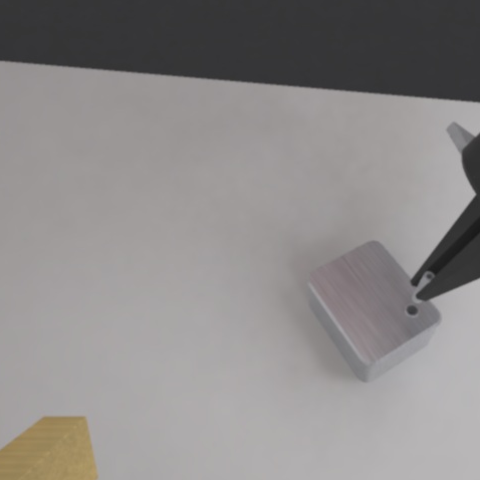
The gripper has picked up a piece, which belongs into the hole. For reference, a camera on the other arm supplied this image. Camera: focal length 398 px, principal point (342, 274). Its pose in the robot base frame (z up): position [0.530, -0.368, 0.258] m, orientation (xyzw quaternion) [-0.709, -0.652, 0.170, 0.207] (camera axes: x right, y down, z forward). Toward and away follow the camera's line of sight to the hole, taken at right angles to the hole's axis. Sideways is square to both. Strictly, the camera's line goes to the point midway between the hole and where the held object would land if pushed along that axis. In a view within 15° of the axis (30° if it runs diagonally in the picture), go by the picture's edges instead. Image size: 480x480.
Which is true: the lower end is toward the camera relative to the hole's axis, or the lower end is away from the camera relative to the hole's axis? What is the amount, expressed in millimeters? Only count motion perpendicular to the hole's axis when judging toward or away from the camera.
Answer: toward, 1 mm

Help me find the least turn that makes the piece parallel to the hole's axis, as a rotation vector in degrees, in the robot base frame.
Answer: [4, -1, 0]

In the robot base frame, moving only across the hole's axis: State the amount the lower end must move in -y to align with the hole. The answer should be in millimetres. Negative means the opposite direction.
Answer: 0

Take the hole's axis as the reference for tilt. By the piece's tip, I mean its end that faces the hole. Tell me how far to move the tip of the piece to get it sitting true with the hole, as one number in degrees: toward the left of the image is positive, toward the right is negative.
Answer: -3°

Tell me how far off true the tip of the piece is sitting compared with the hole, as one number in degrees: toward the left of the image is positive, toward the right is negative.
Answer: 3°
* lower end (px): (417, 298)
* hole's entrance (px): (412, 310)
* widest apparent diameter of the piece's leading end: 11 px
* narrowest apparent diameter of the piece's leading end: 9 px
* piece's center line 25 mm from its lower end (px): (429, 277)
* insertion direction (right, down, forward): [-0.03, 0.51, 0.86]
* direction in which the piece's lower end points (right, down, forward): [-0.09, 0.51, 0.86]
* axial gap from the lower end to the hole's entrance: 16 mm
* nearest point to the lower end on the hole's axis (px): (417, 297)
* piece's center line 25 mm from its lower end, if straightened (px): (426, 276)
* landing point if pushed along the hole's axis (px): (412, 310)
